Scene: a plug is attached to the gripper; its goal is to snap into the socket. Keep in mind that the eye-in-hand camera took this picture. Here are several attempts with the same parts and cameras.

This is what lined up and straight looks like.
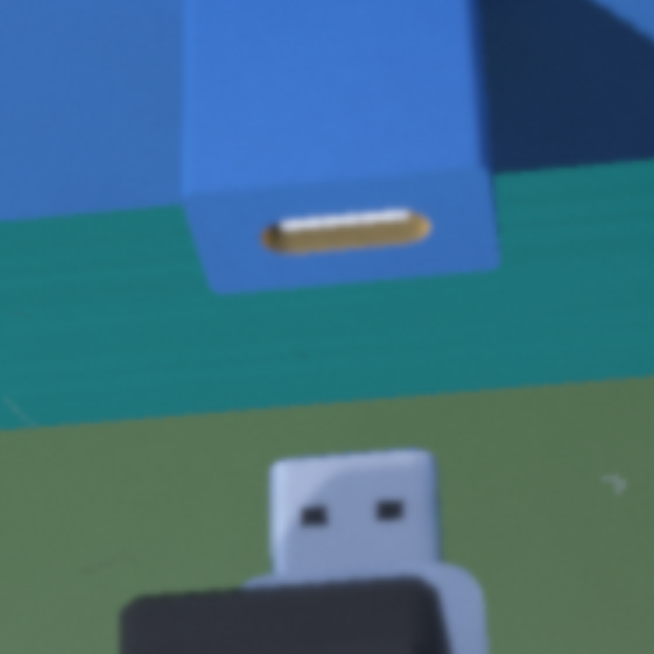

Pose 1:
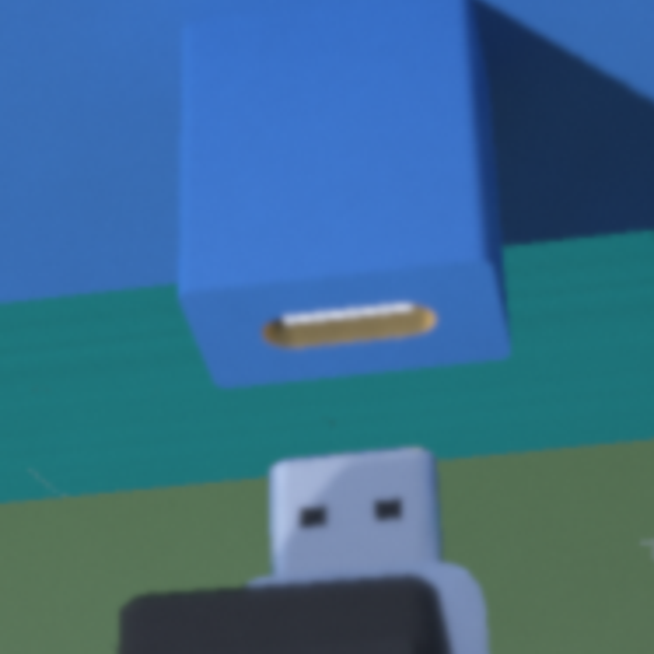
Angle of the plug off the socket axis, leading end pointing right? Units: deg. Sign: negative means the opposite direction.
0

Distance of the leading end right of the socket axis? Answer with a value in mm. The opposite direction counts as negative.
0.0

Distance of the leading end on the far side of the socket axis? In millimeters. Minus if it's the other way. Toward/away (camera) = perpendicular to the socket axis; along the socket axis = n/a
-0.1

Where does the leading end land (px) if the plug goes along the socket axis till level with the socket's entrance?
[347, 325]

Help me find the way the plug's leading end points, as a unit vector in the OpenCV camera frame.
[-0.01, -0.79, 0.61]

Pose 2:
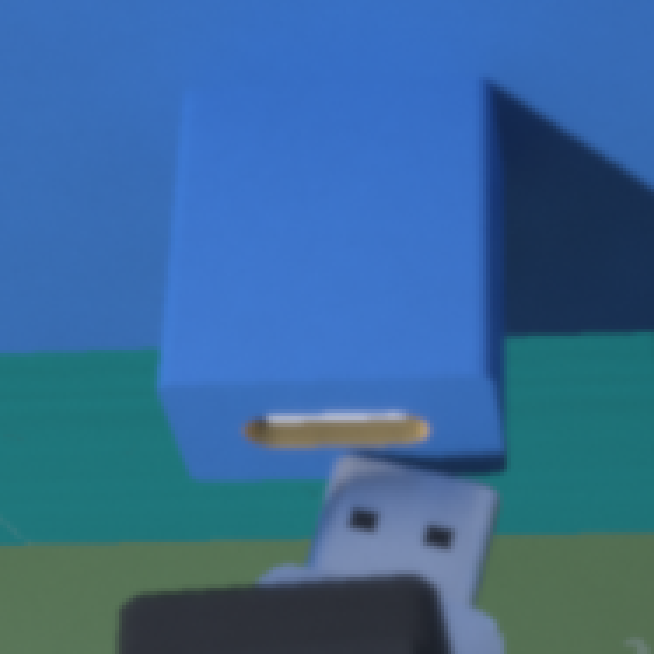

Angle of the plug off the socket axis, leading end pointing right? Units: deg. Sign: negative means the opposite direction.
13

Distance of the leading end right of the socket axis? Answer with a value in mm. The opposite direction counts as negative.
4.1

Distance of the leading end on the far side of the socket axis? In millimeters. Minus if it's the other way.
2.6

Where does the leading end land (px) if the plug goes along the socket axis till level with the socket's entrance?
[418, 458]

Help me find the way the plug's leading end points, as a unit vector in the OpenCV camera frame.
[0.27, -0.79, 0.54]

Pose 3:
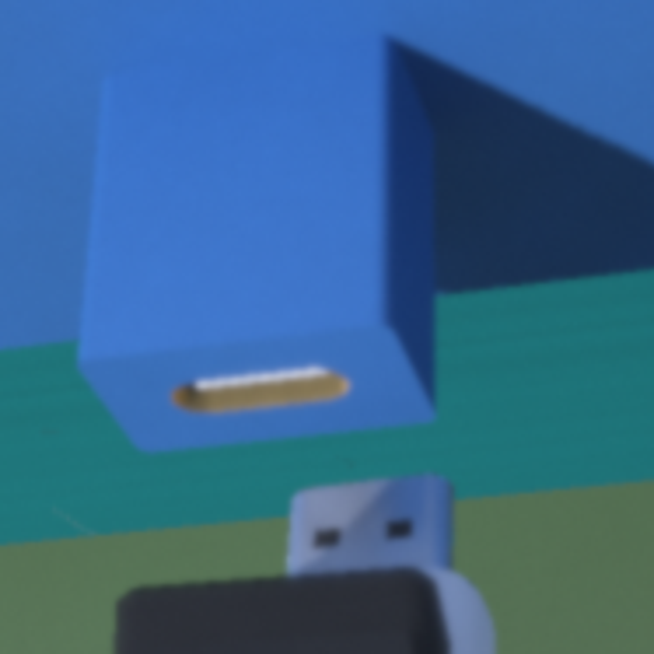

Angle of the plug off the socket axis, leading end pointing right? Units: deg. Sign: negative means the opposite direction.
2

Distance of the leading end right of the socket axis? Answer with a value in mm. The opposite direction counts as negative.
5.7

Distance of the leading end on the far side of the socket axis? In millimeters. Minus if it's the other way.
4.5

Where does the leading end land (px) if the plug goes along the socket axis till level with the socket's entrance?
[373, 437]

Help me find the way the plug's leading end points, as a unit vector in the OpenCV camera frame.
[0.07, -0.68, 0.73]

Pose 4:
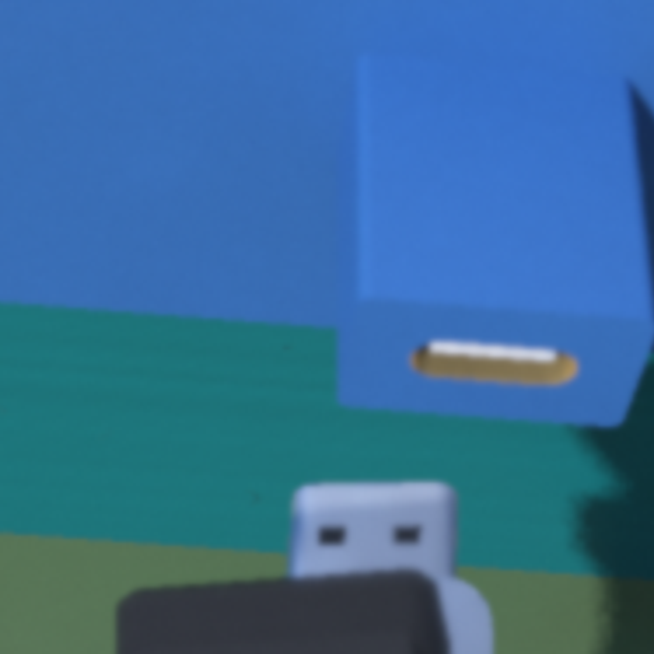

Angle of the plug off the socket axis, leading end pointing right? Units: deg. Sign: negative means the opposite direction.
3

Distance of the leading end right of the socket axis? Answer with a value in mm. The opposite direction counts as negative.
-6.3

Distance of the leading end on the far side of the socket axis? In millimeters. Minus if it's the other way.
-2.5

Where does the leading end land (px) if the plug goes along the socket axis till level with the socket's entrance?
[373, 339]

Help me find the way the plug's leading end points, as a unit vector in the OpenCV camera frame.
[0.09, -0.67, 0.73]

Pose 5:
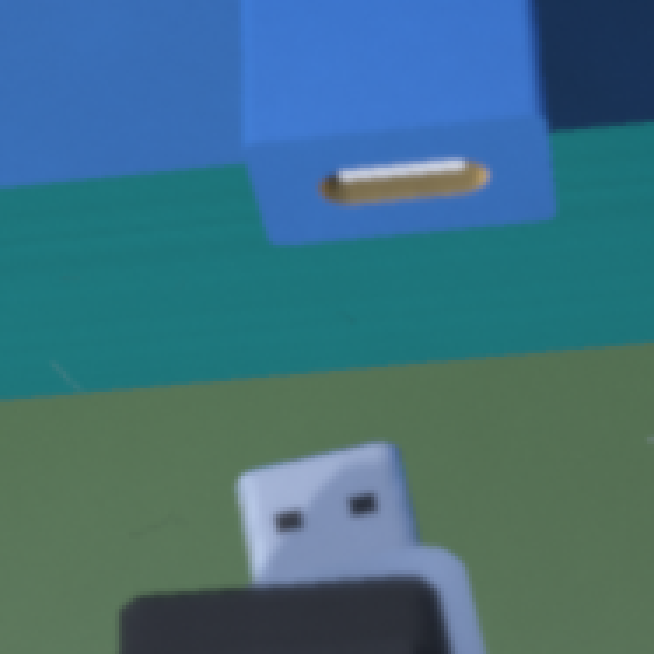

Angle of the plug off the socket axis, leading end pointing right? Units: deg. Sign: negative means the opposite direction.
-9

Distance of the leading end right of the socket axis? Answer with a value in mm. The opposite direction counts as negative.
-4.9

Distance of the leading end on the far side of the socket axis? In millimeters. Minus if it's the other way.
0.7

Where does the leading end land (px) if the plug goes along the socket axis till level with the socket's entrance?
[310, 194]

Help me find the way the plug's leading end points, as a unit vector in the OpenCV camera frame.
[-0.16, -0.76, 0.64]
